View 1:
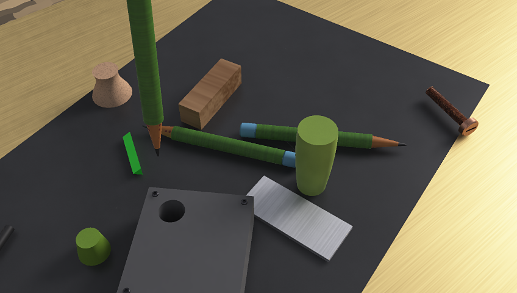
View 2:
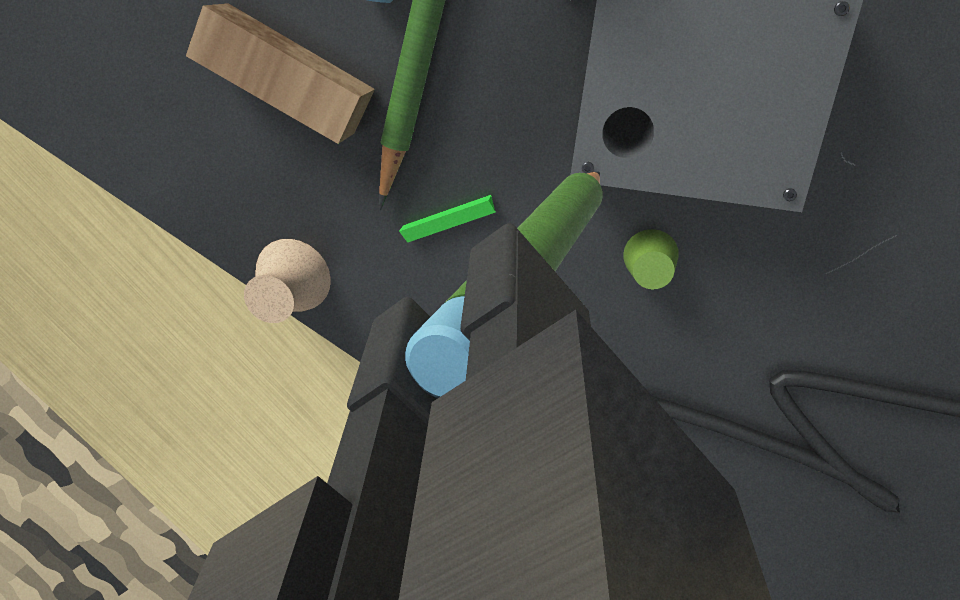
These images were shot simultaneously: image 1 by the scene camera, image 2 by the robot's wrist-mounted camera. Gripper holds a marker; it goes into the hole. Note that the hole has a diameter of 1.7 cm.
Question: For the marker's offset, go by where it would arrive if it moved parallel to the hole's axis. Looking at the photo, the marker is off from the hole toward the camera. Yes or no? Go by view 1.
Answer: No

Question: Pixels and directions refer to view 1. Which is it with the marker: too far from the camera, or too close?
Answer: Too far from the camera, 10 mm.

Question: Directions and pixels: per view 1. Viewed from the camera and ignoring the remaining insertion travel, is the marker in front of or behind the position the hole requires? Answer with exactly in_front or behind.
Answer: behind

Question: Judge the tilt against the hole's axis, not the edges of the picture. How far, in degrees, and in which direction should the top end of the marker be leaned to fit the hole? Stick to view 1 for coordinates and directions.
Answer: 5° to the left

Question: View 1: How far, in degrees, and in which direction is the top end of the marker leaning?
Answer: 5° to the right

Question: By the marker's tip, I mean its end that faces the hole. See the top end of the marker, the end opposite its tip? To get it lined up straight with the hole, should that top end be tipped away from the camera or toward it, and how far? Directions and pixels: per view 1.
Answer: Toward the camera, 8 degrees.

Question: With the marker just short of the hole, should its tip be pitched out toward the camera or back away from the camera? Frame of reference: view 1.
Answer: Back away from the camera
